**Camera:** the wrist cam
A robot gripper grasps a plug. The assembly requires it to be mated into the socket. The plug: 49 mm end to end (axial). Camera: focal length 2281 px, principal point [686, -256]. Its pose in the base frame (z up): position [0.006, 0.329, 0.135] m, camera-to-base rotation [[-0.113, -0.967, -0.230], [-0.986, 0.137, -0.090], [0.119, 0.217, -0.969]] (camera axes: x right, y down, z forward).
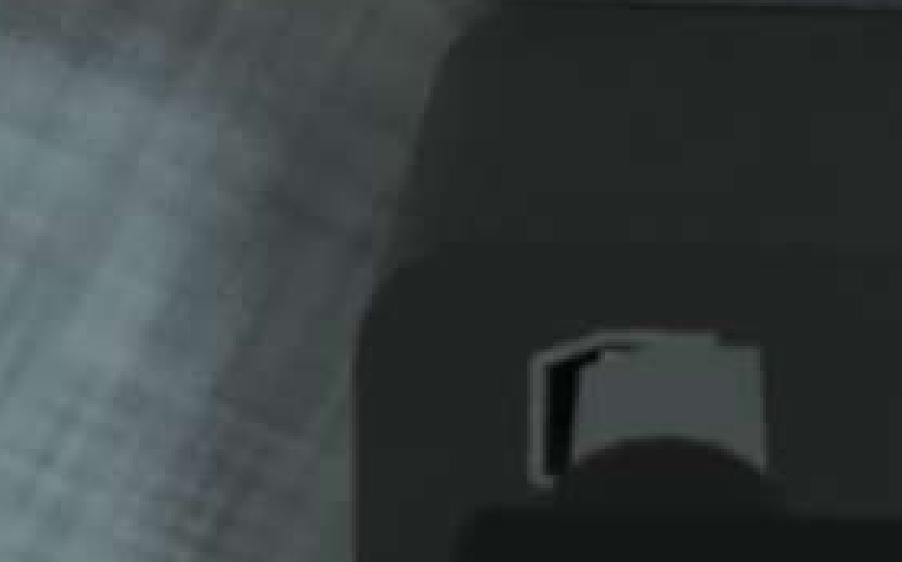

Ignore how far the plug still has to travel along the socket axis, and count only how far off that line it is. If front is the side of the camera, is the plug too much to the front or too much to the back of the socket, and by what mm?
Too much to the front, 7 mm.

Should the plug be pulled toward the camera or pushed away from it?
pushed

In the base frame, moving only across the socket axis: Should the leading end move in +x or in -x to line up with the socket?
-x

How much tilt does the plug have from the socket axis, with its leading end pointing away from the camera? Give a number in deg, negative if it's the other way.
+2

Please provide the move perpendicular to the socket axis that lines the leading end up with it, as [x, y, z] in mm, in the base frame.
[-6.8, 3.1, -0.3]

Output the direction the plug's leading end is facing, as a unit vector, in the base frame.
[-0.06, -0.12, -0.99]

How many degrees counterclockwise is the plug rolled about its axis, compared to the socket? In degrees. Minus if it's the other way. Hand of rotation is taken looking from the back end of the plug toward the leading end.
-1

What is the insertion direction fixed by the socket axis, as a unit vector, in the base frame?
[-0.02, -0.12, -0.99]

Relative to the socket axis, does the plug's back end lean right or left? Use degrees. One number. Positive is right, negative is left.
0
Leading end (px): [666, 431]
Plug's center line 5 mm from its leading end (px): [665, 491]
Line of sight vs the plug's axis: 27°
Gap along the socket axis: 14 mm
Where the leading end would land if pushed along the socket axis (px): [669, 285]
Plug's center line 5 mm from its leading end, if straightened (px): [665, 495]
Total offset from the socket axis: 7 mm
